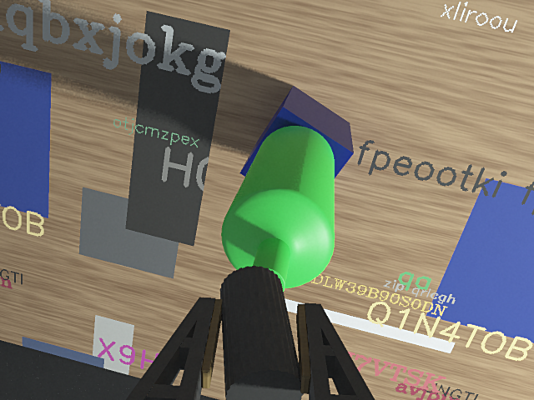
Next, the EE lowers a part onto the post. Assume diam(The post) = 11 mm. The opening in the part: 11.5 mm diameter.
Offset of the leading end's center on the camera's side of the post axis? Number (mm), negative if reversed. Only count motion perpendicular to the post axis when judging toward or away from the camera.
9.3
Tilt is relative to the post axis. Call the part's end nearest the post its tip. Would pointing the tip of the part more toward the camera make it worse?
Yes
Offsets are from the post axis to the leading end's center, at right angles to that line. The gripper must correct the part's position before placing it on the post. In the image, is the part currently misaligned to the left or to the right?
To the left
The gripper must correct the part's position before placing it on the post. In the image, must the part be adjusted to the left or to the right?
To the right
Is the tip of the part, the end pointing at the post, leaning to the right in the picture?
No
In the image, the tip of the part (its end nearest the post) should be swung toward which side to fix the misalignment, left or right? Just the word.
right
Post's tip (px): (266, 284)
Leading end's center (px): (251, 289)
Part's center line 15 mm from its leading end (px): (257, 336)
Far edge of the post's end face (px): (262, 299)
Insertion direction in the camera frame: [0.14, -0.38, 0.92]
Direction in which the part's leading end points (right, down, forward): [-0.11, -0.53, 0.84]
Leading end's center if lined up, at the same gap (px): (257, 322)
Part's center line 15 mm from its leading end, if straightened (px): (240, 327)
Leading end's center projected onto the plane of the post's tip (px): (261, 255)
